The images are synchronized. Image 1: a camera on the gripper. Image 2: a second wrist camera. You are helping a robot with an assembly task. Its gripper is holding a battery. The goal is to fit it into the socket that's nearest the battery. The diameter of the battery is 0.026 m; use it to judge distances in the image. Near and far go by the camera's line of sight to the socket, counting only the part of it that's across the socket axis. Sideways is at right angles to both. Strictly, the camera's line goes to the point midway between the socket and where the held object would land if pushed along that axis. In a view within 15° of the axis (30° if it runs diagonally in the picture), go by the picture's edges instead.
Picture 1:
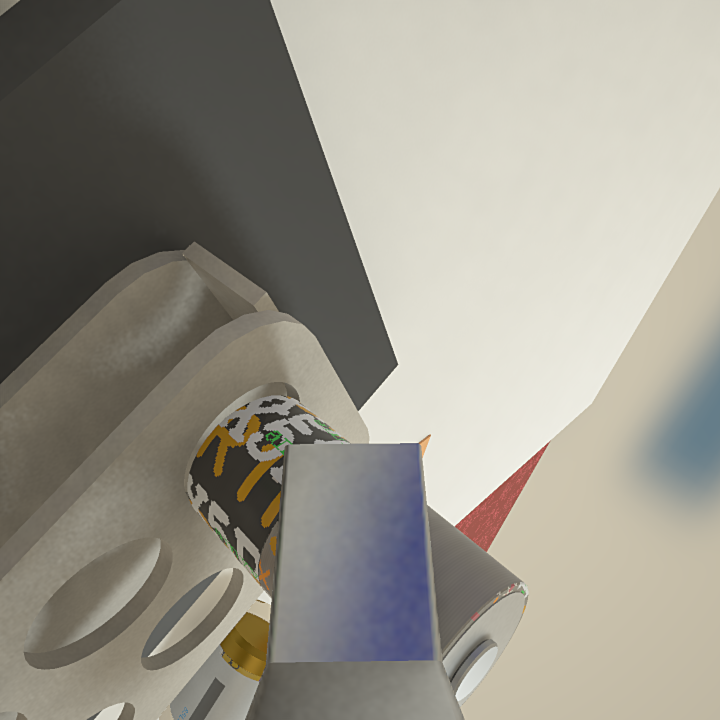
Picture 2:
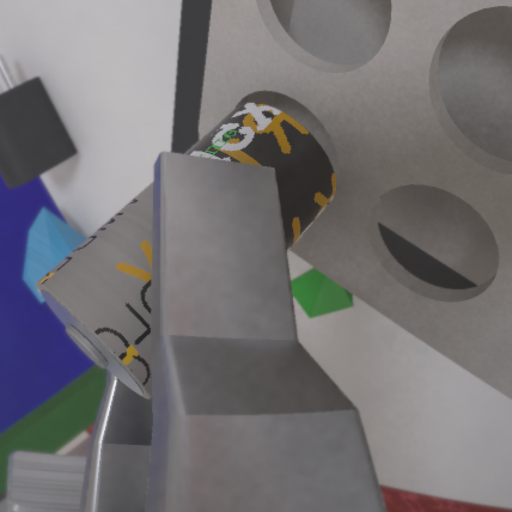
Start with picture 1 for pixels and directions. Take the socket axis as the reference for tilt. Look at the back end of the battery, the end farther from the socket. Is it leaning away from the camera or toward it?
Toward it

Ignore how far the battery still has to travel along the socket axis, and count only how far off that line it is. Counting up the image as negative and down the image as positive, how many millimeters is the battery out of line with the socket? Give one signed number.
+1.1 mm

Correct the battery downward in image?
No

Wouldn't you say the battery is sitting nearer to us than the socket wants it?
No

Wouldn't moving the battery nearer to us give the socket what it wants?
Yes

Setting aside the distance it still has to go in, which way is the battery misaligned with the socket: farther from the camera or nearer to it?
Farther
